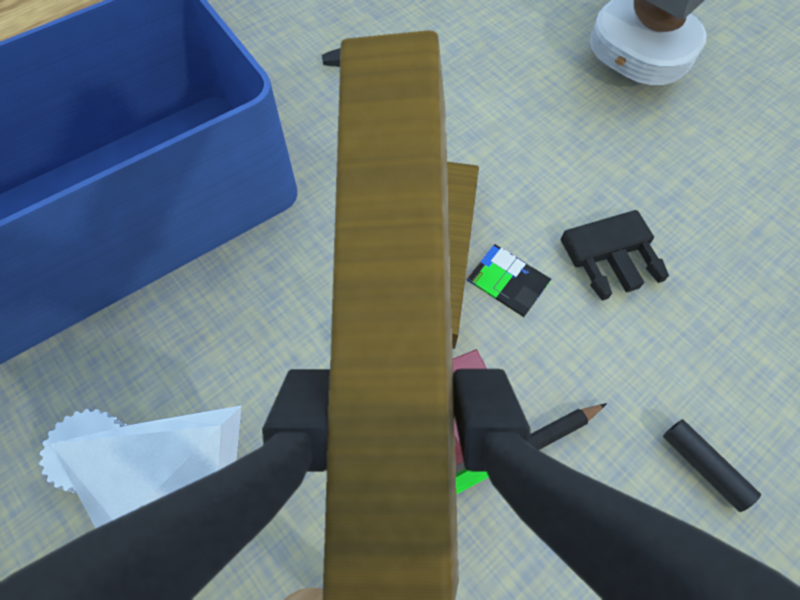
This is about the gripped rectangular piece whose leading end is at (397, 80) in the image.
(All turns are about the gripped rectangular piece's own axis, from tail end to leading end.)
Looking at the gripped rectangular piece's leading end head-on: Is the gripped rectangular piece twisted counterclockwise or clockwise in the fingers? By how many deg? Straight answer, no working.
Clockwise, 8°

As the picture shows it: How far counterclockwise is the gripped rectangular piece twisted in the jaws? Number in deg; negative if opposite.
8

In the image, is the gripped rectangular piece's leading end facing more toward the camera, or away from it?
Away

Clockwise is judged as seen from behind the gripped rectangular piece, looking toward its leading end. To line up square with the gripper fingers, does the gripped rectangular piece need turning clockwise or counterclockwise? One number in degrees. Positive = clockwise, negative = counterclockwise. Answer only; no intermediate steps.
8

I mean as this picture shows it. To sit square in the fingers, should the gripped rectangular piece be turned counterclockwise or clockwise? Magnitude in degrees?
Clockwise, 8°
